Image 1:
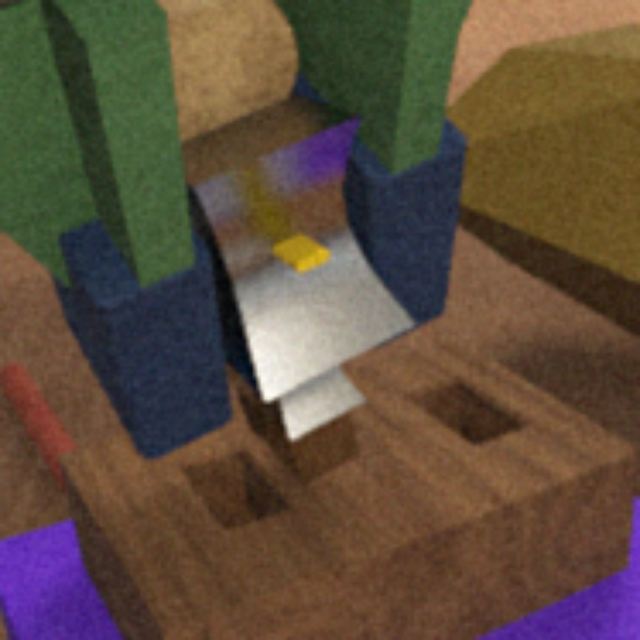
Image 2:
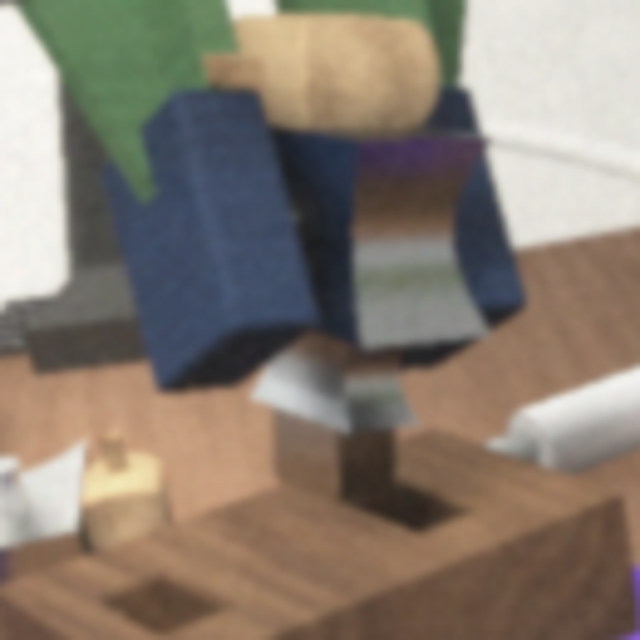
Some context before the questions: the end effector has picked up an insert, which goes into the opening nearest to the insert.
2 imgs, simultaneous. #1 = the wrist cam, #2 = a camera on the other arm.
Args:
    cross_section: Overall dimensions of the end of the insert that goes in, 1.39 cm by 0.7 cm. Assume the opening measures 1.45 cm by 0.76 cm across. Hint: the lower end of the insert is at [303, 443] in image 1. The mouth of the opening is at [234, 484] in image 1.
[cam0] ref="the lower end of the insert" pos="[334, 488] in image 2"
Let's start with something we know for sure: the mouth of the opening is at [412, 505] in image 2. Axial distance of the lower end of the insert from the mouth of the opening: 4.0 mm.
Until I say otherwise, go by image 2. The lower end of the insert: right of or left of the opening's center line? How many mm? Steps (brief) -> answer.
Tip at [334, 488], opening at [412, 505]
Gap along the axis ≈ 4.0 mm
Pushed straight in, it lands at [341, 523]
Its miss has a component of 73.3 px left
Scale that way ≈ 9.33 px/mm
Offset = 73.3 / 9.33 = 7.9 mm
So: Left, 7.9 mm
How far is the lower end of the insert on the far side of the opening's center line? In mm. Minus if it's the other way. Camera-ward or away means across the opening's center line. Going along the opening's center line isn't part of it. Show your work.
Image 2: tip at [334, 488], opening at [412, 505]
Image 1: tip at [303, 443], opening at [234, 484]
Let g be the gap along the axis, d the offset away from image 2's camera, and s the offset to the right in image 2
s ≈ -7.9 mm
In image 2 it looks 3.2 mm out along the axis: 0.94 g + 0.35 d + 0.01 s = 3.2
In image 1 it looks 3.5 mm out along the axis: 0.85 g - 0.52 d + 0.08 s = 3.5
Solving: g = 4.0 mm, d = -1.4 mm
So: -1.4
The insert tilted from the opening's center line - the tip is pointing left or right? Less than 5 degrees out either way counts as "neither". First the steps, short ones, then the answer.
Tip at [334, 488]
30 mm back along its center line: [331, 205]
If it were straight, that would be at [278, 214]
The difference has a component of 53.5 px right
At about 9.88 px/mm, that's 53.5 / 9.88 = 5.4 mm
Its rear end leans asin(5.4 / 30) = 10° that way, so its tip points left
So: Left
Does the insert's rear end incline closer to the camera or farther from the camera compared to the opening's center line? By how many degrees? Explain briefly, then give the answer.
If it were straight, the insert would be seen about 71° from end-on
It's seen about 76° from end-on
Its rear end leans 76 - 71 = 5° farther from the camera, so its tip points closer to the camera
So: Farther, 5 degrees
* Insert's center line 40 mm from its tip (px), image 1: [191, 95]
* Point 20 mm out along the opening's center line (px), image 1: [213, 316]
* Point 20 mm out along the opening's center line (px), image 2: [379, 329]
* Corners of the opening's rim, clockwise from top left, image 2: [348, 502], [405, 480], [478, 508], [420, 531]
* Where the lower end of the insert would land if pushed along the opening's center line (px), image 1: [306, 474]
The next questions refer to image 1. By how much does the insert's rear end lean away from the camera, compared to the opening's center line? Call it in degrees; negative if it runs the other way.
-5
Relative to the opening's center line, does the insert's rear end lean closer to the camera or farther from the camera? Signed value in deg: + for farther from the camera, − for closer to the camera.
-5
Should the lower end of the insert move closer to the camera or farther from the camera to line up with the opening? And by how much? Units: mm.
Closer, 0.5 mm
